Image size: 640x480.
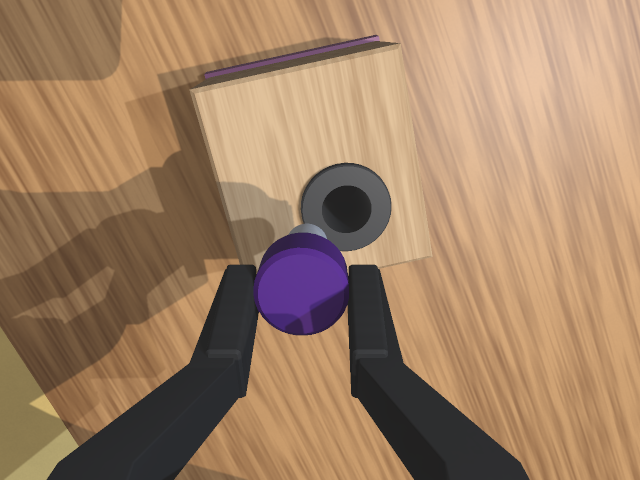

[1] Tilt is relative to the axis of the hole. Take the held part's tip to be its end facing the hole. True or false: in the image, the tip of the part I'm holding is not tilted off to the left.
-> True
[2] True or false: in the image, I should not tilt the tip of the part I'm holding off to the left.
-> False
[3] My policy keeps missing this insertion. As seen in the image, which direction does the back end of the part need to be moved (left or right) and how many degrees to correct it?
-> Right, 3.9 degrees
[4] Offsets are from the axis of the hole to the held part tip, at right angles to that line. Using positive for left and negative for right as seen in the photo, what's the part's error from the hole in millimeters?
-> +12.0 mm
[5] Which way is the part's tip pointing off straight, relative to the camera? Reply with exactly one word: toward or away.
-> away
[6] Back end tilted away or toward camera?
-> toward
